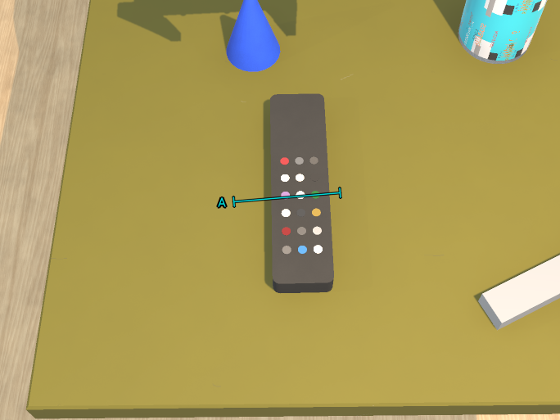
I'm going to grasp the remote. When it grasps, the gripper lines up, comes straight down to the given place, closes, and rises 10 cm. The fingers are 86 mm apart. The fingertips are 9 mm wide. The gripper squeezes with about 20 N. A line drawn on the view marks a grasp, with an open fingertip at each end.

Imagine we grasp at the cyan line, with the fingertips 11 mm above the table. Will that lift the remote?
Yes
